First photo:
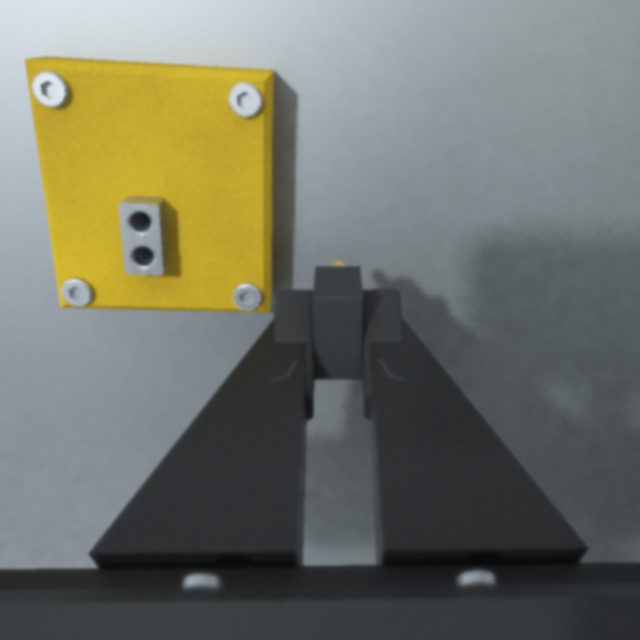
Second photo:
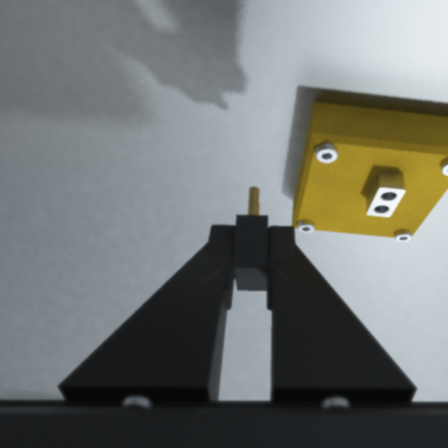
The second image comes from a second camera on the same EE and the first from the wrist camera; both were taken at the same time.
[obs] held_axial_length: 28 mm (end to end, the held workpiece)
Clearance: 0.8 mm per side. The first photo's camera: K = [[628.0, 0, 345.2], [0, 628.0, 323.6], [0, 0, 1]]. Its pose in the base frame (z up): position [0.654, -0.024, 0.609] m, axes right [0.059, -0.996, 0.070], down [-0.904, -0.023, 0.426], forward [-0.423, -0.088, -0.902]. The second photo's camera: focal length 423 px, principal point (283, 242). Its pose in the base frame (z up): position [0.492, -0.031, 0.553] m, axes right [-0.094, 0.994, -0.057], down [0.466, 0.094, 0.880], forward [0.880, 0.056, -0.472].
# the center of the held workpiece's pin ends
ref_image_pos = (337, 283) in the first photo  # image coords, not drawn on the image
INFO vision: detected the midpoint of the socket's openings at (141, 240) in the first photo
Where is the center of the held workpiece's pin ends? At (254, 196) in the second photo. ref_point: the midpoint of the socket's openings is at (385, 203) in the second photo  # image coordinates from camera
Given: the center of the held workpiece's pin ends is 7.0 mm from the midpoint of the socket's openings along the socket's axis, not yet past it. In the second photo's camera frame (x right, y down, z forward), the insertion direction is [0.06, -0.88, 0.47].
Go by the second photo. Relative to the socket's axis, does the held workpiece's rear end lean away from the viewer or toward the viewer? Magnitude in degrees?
0.4° away
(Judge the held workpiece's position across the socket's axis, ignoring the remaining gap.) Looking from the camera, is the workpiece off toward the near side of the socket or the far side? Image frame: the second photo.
Near side
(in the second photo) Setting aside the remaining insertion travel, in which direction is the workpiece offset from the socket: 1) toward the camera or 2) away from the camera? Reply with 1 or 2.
1
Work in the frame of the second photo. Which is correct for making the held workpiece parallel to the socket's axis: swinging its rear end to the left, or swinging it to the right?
Left
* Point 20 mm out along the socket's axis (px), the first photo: (118, 271)
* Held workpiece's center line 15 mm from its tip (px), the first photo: (338, 311)
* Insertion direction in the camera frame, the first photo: [-0.07, -0.43, 0.90]
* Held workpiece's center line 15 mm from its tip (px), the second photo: (252, 239)
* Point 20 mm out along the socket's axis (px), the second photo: (388, 256)
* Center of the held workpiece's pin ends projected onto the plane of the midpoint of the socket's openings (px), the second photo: (256, 178)
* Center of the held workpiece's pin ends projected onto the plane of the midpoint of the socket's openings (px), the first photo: (336, 272)
